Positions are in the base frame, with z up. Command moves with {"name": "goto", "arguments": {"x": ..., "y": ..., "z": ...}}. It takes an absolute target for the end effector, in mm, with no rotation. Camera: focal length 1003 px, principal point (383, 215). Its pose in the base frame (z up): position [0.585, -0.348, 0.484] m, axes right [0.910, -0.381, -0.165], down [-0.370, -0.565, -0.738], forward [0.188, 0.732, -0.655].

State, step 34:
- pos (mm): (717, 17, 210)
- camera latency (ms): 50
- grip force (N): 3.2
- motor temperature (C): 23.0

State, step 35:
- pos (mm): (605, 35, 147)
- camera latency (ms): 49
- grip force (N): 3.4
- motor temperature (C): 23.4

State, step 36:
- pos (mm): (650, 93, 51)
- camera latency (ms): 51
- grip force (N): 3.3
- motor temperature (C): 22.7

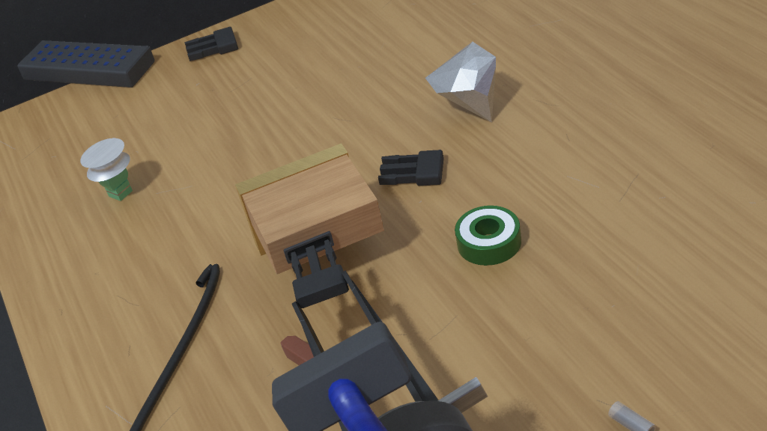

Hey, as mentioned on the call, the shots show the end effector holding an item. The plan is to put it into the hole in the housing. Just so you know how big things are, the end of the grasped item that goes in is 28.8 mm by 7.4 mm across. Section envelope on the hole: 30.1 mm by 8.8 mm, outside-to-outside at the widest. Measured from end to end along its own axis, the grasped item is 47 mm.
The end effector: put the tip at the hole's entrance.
{"name": "goto", "arguments": {"x": 651, "y": 102, "z": 45}}

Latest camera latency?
51 ms

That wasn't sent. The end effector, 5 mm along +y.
{"name": "goto", "arguments": {"x": 650, "y": 98, "z": 51}}
